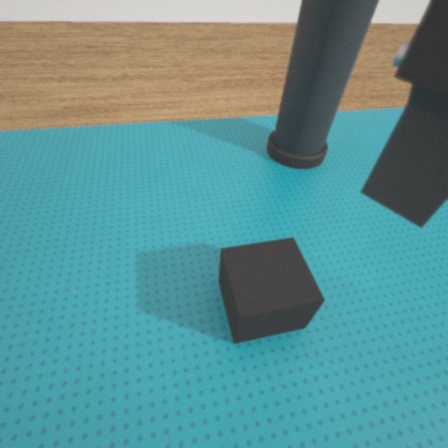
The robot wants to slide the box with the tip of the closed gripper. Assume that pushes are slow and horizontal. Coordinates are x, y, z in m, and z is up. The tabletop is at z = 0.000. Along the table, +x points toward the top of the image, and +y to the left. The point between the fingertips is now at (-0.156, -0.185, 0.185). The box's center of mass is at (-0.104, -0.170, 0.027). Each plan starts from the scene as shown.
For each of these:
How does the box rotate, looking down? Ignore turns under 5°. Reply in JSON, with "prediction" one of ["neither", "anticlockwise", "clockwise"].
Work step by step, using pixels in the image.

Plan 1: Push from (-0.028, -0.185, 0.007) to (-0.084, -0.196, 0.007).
Center of mass: (264, 289)
Path: (267, 236) to (284, 281)
Looking along the push, its line passes 0.029 m left of the center of mass.
Pushing on the left turns it clockwise.
Answer: {"prediction": "clockwise"}

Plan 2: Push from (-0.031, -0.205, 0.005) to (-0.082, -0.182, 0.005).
Center of mass: (264, 289)
Path: (286, 240) to (269, 280)
Looking along the push, its line passes 0.001 m left of the center of mass.
The fingertip meets that side 38° from head-on, so it slides along it, and the force ends up left of the center of mass.
That turns it clockwise.
Answer: {"prediction": "clockwise"}

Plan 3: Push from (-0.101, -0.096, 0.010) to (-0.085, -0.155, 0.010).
Center of mass: (264, 289)
Path: (178, 293) to (243, 279)
Looking along the push, its line passes 0.022 m left of the center of mass.
Pushing on the left turns it clockwise.
Answer: {"prediction": "clockwise"}
